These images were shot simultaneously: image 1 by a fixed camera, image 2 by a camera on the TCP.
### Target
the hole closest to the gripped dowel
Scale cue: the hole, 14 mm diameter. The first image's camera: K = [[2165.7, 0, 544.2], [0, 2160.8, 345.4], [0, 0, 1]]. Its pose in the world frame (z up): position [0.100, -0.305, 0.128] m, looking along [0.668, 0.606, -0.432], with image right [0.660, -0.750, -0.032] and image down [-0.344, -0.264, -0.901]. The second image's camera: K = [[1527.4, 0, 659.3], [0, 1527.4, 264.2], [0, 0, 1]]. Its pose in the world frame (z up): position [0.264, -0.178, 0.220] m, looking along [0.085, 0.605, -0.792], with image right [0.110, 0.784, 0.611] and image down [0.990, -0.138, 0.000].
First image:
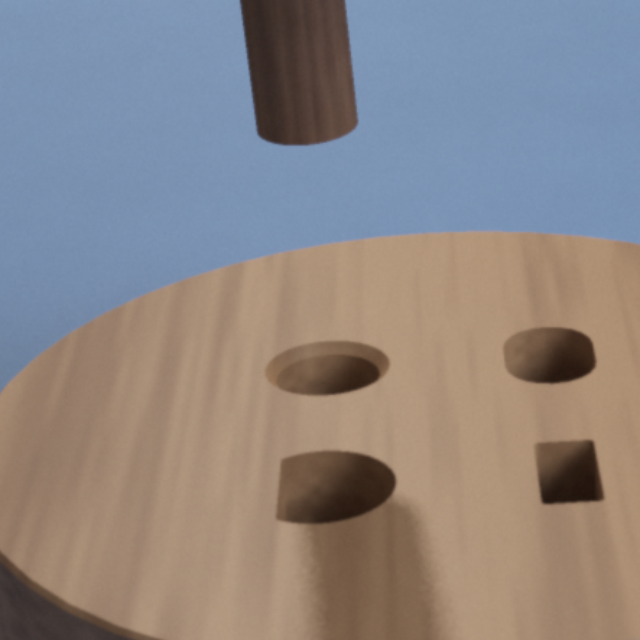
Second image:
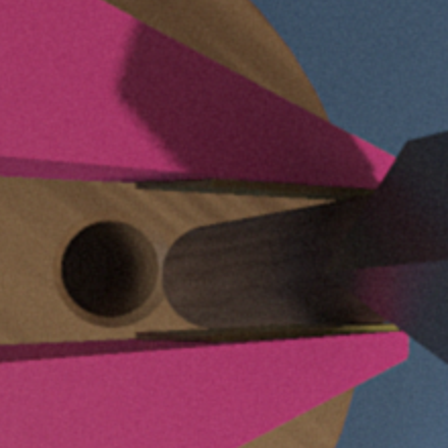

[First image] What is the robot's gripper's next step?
Swing the gripped dowel's back end 2 degrees away from the camera, pivoting on its tip. Shift the gripped dowel 1.6 mm toward the camera. Then push it straight in.
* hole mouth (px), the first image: (327, 367)
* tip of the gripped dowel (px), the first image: (307, 126)
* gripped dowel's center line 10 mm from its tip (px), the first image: (298, 52)
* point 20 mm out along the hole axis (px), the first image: (316, 230)
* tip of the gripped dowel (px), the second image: (213, 276)
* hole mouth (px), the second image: (113, 268)
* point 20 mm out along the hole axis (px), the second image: (163, 269)
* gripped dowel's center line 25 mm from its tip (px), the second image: (294, 267)
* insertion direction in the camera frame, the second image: [-0.61, 0.00, 0.79]
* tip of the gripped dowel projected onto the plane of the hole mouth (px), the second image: (123, 275)
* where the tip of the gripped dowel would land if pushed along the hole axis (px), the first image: (327, 362)
